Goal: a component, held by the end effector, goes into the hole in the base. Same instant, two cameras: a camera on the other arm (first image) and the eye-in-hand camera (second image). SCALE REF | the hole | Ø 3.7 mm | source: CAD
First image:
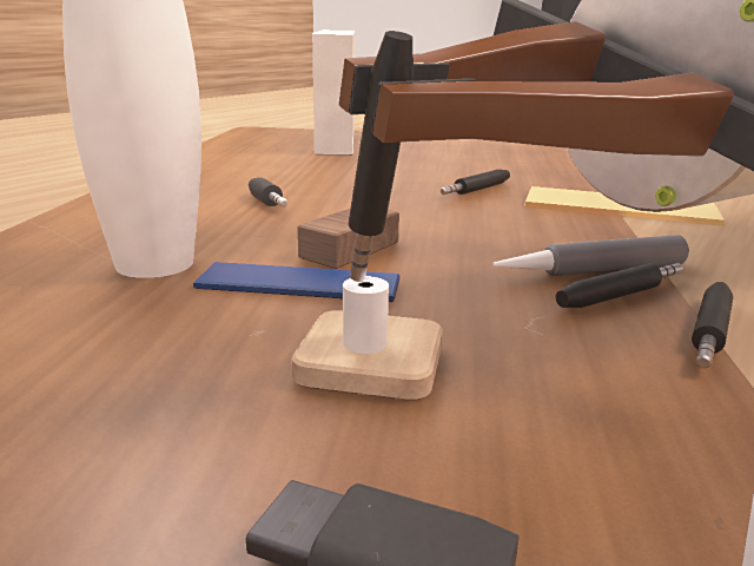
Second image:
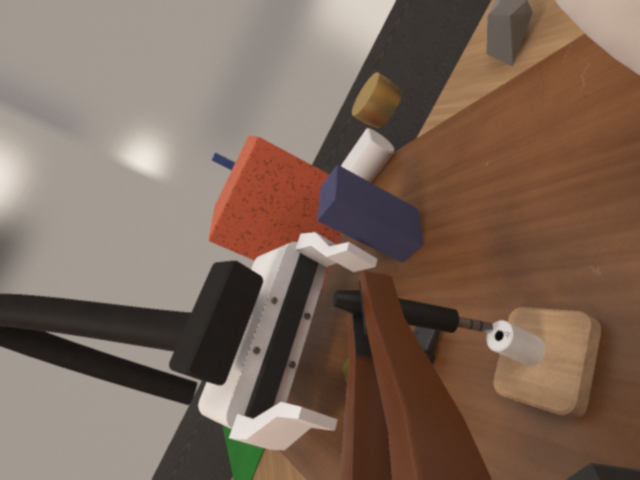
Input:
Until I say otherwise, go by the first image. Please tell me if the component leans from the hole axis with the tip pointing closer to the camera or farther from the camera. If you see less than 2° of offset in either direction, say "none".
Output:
farther
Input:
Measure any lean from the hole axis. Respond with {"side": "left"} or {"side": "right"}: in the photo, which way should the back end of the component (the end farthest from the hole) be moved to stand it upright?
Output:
{"side": "left"}
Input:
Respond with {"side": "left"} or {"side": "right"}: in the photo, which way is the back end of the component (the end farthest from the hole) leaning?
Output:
{"side": "right"}
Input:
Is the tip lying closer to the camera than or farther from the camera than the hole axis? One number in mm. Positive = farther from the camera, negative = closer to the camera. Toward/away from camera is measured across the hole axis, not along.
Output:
-1.6
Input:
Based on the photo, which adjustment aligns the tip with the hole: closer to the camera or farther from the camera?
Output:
farther
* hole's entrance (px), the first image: (365,284)
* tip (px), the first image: (357,279)
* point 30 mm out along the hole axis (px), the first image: (367,153)
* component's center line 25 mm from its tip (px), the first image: (374,180)
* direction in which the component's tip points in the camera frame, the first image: [-0.16, 0.80, 0.58]
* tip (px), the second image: (491,328)
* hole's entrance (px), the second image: (499,335)
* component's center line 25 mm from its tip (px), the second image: (421,314)
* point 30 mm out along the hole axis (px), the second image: (428,303)
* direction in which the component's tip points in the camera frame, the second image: [0.97, 0.21, 0.15]
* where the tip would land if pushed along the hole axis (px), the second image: (495,330)
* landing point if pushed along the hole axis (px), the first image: (357,287)
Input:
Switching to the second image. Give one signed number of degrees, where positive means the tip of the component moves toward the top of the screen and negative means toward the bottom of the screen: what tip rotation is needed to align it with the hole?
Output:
-13
